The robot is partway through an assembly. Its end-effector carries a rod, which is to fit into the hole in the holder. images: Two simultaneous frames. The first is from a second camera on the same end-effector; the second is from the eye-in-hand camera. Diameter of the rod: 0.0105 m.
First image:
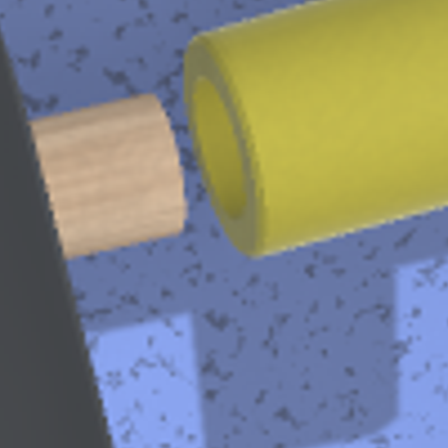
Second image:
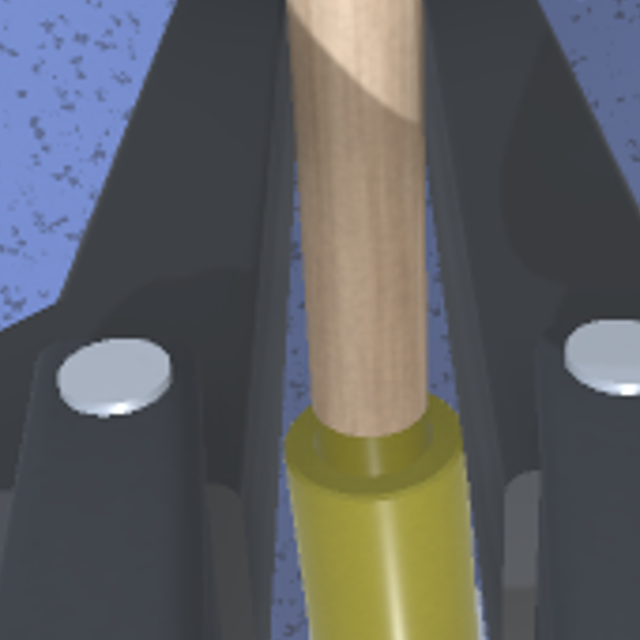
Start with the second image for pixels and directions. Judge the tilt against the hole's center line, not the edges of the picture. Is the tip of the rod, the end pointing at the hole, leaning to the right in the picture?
No
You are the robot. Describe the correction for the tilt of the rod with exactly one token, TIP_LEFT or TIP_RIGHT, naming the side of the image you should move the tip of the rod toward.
TIP_RIGHT
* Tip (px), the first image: (163, 163)
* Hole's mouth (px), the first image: (218, 149)
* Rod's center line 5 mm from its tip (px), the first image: (95, 179)
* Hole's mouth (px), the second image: (373, 435)
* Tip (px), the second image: (369, 399)
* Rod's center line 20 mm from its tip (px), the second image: (362, 206)
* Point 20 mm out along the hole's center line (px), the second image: (353, 250)
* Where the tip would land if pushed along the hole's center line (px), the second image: (373, 434)
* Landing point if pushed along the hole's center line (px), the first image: (218, 148)
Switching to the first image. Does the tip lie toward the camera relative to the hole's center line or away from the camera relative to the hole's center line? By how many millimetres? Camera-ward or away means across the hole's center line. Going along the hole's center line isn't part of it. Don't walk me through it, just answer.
0.1 mm away
